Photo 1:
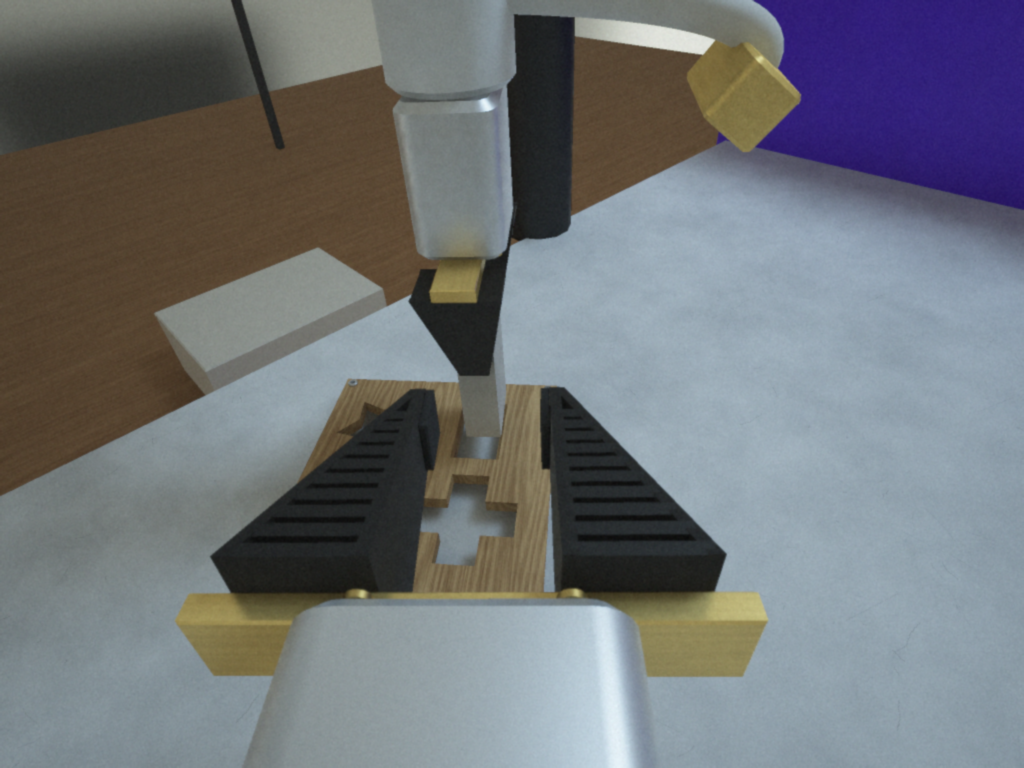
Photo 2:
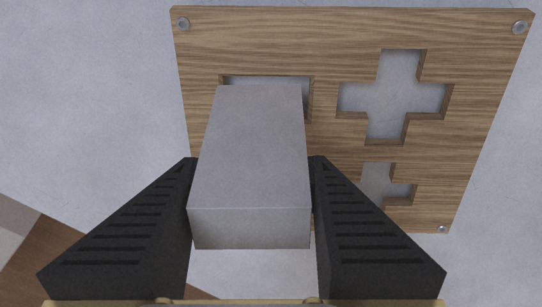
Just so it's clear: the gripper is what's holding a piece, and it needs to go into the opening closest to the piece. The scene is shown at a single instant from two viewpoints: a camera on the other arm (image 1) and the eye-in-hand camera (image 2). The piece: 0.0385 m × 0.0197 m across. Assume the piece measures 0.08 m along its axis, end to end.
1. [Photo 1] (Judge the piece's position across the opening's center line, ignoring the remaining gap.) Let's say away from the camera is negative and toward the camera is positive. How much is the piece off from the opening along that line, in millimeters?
-1.7 mm
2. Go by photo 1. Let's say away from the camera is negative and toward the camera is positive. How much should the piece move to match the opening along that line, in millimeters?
+1.7 mm
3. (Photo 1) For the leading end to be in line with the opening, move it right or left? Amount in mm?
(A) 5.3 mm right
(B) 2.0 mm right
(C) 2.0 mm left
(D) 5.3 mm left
D
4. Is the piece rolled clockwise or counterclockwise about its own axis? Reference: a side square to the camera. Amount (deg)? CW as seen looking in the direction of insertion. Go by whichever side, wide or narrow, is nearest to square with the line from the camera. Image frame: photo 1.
Clockwise, 10°
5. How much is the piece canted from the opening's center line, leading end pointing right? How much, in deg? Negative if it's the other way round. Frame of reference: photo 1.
0
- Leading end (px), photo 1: (487, 413)
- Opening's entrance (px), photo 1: (480, 429)
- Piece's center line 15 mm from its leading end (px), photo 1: (485, 395)
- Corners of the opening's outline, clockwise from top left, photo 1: (465, 404), (504, 405), (495, 457), (453, 455)
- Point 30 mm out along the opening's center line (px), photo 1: (475, 392)
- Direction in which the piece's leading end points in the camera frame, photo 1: [0.05, 0.75, 0.66]
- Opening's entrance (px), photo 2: (266, 100)
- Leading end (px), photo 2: (259, 102)
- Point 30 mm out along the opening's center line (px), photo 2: (264, 134)
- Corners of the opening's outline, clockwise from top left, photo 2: (222, 77), (310, 78), (308, 121), (225, 120)
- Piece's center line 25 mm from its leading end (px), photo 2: (257, 132)
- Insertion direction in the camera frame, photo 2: [0.02, -0.61, 0.79]
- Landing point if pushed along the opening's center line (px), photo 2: (260, 91)
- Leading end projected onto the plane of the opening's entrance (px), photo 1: (488, 426)
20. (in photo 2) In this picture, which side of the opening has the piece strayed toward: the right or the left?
It has strayed toward the left.
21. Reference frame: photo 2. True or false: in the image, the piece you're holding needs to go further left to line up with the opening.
False
